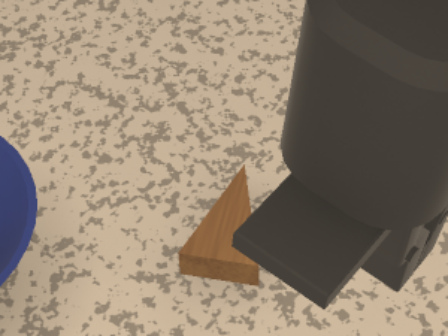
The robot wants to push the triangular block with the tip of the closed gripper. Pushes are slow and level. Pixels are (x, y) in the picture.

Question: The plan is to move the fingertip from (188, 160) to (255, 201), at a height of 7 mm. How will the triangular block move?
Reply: It slides, and turns clockwise by about 45° (seen from above).
